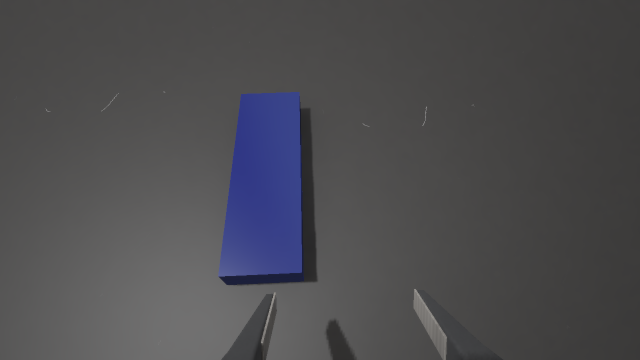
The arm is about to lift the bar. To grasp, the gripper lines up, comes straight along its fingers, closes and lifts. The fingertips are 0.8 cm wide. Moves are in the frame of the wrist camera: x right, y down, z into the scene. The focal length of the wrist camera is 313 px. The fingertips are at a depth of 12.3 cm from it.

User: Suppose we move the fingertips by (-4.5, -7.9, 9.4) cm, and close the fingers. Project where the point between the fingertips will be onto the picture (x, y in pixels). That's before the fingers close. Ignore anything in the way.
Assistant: (269, 134)

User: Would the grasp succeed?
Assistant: Yes.
